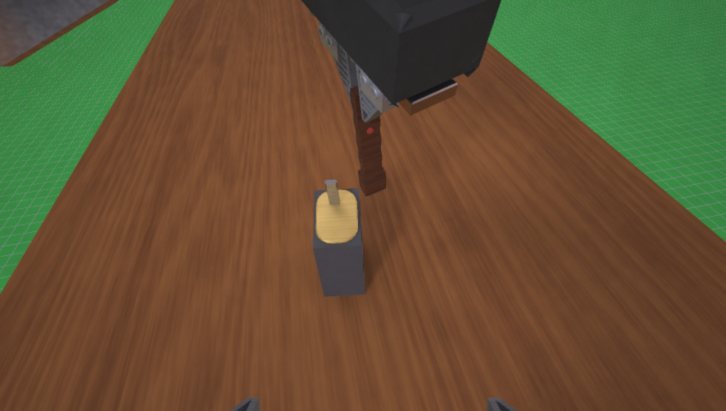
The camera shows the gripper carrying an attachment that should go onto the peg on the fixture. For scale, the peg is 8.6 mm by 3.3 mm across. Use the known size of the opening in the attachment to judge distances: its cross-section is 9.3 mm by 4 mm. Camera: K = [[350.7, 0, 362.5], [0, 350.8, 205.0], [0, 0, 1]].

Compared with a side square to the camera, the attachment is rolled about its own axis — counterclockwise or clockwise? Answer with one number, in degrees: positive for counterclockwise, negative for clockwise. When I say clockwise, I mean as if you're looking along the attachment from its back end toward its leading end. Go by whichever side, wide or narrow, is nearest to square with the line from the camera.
20.6
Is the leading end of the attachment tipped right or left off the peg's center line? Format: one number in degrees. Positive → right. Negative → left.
2.5
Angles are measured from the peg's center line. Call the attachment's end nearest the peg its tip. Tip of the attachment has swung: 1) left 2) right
2
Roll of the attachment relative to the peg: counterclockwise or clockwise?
counterclockwise
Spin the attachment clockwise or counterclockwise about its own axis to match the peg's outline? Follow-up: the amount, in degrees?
clockwise, 21.4°
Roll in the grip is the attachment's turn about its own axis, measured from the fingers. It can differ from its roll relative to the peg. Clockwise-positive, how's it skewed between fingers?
+6.4°
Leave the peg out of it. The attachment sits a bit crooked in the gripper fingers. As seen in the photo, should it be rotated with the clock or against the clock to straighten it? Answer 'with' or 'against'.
against
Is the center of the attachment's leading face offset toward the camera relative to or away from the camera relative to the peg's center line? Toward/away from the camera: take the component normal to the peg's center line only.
toward
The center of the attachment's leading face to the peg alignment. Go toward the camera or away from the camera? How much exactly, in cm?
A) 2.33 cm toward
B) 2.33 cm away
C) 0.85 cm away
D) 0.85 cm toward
C
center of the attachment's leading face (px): (373, 187)
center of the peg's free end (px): (330, 181)
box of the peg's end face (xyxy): [324, 179, 336, 183]
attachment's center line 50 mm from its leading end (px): (368, 136)
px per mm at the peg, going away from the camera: 1.2
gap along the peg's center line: 0.06 cm
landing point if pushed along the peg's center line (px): (373, 187)
